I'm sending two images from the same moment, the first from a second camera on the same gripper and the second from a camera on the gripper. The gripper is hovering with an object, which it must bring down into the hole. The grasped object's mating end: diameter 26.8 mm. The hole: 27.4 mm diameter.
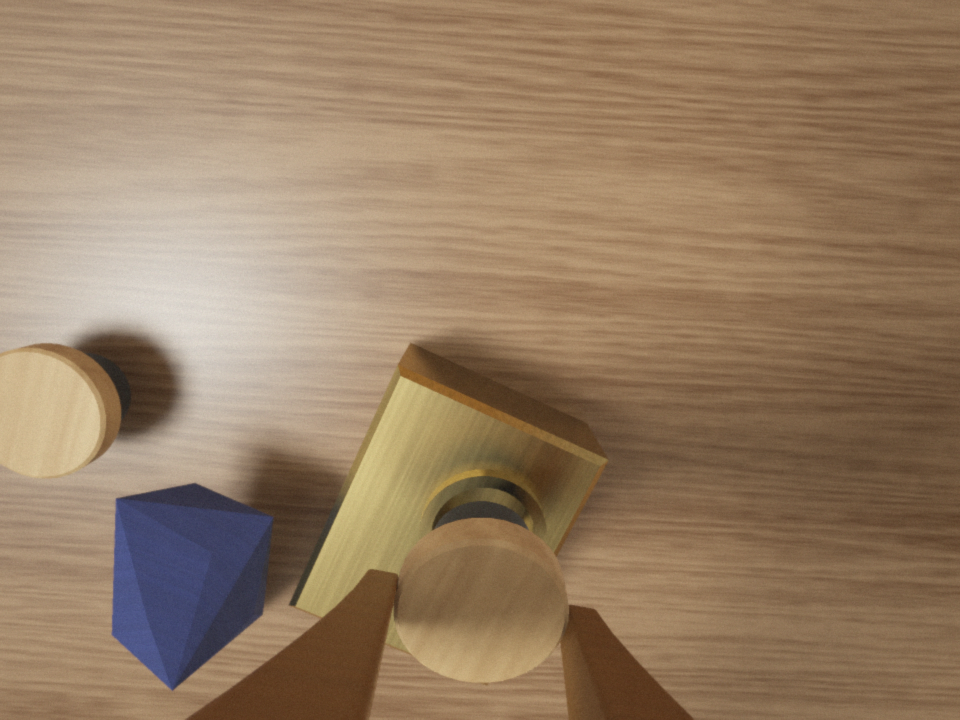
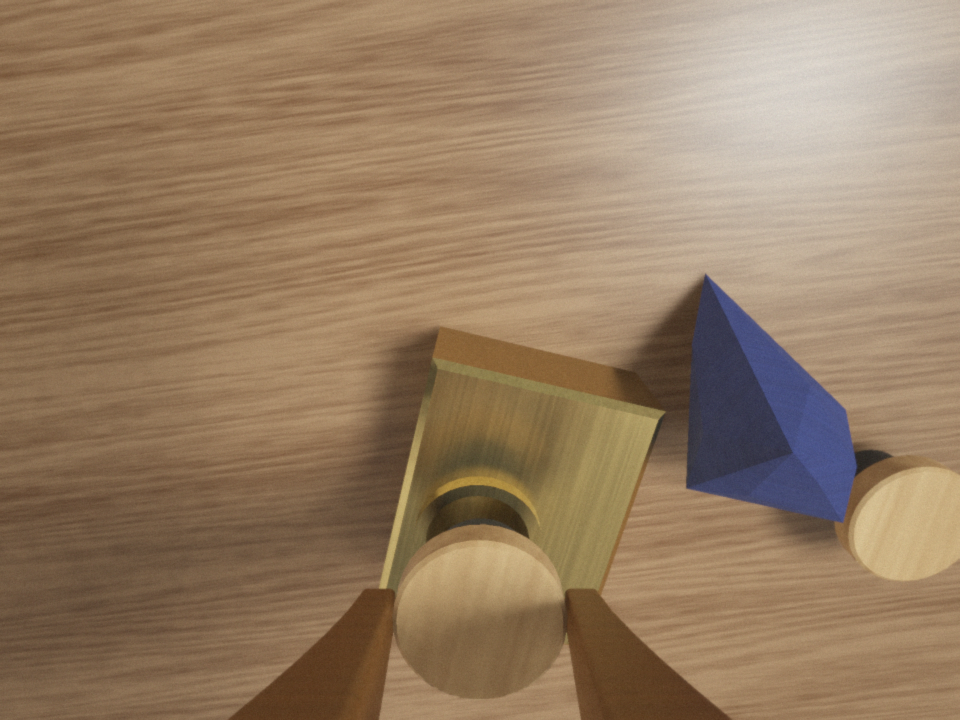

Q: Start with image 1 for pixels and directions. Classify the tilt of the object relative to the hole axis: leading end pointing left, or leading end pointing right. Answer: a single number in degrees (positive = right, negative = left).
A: 1

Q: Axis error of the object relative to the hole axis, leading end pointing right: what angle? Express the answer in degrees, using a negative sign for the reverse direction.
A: 1

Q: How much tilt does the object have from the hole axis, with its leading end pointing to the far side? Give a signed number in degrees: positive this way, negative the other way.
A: -7

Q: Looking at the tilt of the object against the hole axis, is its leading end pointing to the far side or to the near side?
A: Near side

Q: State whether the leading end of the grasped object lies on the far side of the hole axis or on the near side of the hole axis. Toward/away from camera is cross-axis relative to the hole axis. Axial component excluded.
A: Near side

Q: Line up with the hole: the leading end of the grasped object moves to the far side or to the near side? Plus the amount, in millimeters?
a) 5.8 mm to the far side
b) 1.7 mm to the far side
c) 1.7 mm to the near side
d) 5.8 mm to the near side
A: b

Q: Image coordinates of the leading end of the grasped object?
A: [481, 545]

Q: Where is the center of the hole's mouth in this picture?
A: [483, 536]

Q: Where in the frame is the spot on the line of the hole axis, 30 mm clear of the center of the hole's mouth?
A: [485, 602]

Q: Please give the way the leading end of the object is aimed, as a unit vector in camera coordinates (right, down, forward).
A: [0.01, -0.32, 0.95]

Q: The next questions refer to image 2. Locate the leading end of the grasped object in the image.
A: [480, 565]

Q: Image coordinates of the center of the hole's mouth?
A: [477, 542]

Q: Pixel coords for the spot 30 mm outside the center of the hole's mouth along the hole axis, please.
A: [477, 620]

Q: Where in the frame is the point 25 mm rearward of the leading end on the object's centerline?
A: [479, 623]

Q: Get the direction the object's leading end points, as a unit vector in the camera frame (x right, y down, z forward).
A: [0.01, -0.17, 0.98]

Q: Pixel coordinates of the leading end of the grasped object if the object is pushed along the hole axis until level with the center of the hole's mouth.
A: [480, 547]

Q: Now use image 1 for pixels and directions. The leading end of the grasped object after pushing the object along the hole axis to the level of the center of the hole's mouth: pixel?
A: [481, 530]

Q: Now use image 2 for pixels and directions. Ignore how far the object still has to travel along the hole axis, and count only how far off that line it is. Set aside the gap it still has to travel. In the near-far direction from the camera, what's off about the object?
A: It's too far from the camera.

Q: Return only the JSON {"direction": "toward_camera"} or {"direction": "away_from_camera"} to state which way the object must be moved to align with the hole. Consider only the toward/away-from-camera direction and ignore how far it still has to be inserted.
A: {"direction": "toward_camera"}
